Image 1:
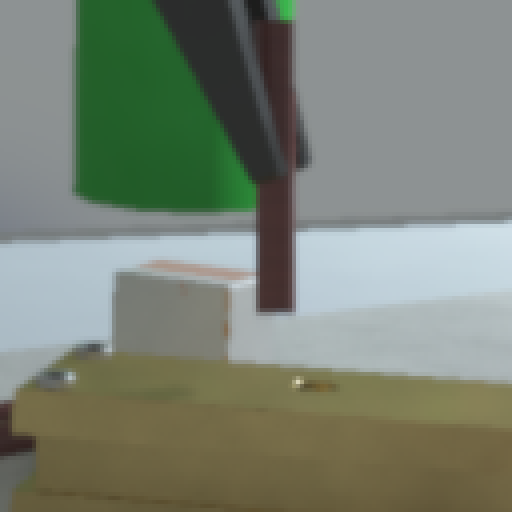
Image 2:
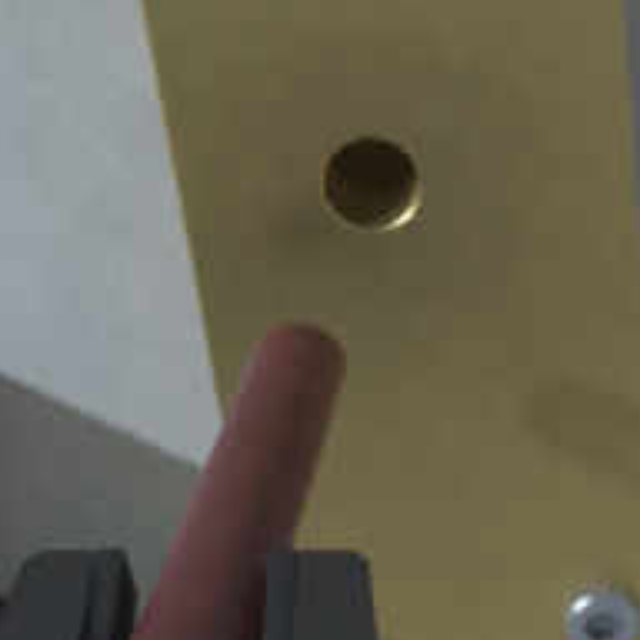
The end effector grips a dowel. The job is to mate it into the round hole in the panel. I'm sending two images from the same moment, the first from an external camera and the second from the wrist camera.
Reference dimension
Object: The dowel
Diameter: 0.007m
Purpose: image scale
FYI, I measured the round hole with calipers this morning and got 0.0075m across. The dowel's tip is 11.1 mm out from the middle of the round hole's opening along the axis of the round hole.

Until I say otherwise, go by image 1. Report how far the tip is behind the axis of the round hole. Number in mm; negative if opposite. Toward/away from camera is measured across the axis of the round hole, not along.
7.5
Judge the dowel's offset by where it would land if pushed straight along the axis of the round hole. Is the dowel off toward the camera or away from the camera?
away from the camera
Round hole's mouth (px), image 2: (370, 184)
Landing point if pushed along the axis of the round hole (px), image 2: (310, 297)
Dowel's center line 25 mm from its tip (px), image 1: (275, 169)
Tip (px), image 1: (275, 313)
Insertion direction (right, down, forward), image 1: [-0.05, 0.98, 0.18]
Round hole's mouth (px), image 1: (316, 386)
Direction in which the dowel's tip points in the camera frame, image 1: [0.00, 1.00, 0.04]
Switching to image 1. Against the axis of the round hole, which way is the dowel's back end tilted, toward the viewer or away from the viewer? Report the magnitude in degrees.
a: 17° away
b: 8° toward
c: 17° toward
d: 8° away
d
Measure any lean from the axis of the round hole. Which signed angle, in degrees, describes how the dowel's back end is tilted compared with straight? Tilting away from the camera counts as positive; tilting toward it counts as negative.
+8°
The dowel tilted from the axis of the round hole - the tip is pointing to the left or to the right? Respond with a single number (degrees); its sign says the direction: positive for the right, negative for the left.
2
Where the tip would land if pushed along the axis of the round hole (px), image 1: (272, 374)
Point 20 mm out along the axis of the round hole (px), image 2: (361, 298)
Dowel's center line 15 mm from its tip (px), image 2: (253, 492)
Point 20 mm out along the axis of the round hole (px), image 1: (321, 272)
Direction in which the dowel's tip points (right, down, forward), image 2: [0.12, -0.45, 0.88]
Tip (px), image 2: (300, 363)
